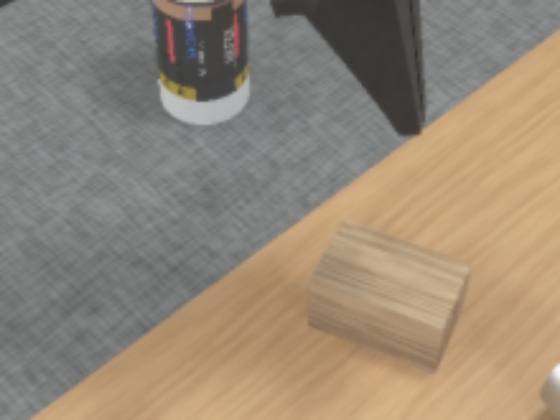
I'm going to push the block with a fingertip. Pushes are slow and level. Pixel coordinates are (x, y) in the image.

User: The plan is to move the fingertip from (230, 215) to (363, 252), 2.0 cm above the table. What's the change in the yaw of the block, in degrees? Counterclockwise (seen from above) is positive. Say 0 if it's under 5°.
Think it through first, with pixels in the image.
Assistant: In the image, it goes mostly right.
The center of mass is at (388, 295). Projected to the push's height, it's at (389, 287).
The push's line passes above the center of mass.
Pushing right, above the center of mass, turns it clockwise.
Answer: -7
